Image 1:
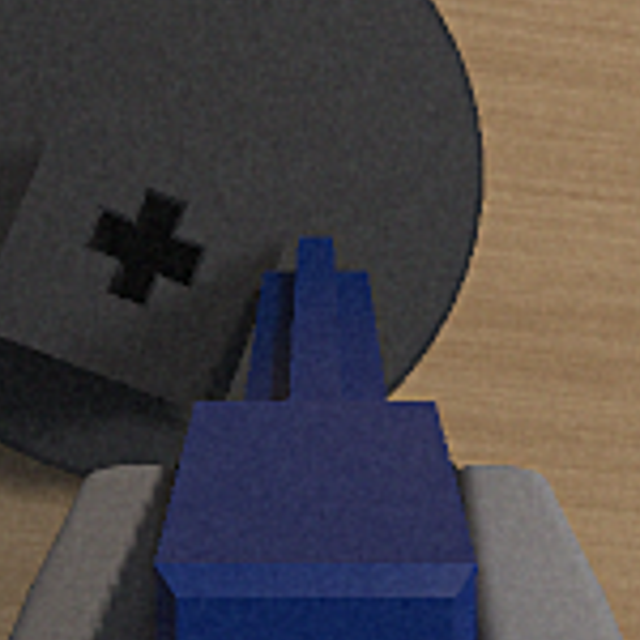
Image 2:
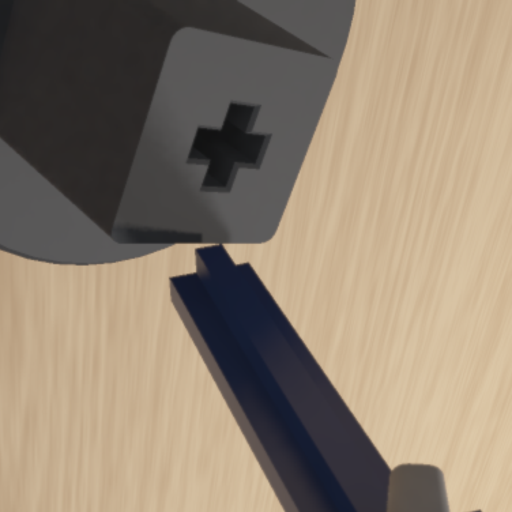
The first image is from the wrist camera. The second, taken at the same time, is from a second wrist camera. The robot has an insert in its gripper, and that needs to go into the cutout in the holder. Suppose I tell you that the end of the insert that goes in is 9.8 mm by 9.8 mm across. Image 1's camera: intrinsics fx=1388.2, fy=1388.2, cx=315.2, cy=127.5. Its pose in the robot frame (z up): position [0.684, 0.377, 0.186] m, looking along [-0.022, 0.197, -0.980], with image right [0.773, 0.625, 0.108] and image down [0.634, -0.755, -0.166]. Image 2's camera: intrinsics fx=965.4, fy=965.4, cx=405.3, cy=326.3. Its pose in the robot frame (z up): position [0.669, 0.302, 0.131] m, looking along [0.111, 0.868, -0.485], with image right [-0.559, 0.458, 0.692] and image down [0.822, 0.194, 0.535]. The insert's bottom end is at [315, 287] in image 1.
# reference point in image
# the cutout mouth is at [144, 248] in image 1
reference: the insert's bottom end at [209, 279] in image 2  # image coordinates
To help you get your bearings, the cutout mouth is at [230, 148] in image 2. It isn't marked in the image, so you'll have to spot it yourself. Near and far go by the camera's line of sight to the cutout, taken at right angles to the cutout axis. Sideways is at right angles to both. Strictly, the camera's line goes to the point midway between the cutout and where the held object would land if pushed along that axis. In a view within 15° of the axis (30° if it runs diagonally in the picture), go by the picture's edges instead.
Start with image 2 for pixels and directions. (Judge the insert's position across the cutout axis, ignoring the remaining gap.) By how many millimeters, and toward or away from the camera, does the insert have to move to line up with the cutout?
9.5 mm toward the camera.
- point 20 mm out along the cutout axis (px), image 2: [347, 234]
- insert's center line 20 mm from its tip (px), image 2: [267, 375]
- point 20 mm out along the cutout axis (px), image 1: [141, 228]
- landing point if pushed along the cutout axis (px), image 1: [313, 288]
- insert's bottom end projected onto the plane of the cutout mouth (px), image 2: [201, 272]
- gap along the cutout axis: 1.7 mm
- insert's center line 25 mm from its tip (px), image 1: [315, 371]
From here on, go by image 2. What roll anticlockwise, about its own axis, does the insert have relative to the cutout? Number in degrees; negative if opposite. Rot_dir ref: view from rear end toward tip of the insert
22
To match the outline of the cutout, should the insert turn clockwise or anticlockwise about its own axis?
clockwise
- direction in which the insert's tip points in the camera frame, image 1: [0.00, -0.14, 0.99]
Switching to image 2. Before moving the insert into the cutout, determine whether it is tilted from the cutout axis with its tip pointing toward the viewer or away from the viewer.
away
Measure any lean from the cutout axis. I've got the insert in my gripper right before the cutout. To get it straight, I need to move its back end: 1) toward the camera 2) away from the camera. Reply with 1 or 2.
2
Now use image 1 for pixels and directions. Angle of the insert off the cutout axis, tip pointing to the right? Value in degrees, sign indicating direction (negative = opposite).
6
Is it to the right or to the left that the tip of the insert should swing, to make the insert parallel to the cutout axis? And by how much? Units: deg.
6° left
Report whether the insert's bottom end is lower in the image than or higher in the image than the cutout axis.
lower
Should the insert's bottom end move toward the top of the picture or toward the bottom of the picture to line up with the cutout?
up
